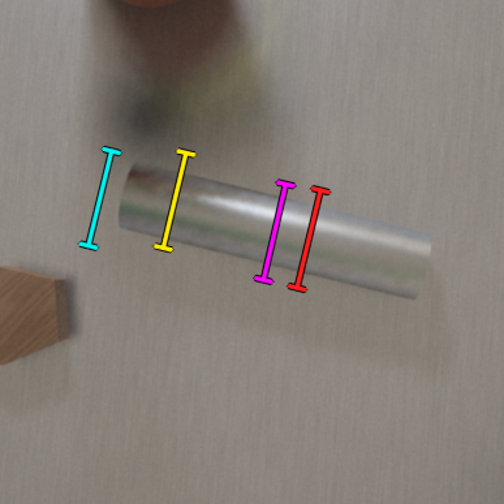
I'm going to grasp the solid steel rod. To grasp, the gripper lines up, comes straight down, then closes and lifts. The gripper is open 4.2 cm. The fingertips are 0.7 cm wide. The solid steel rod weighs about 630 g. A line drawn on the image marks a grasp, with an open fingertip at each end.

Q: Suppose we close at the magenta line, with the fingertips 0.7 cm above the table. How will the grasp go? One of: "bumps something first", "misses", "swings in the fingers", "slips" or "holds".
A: holds
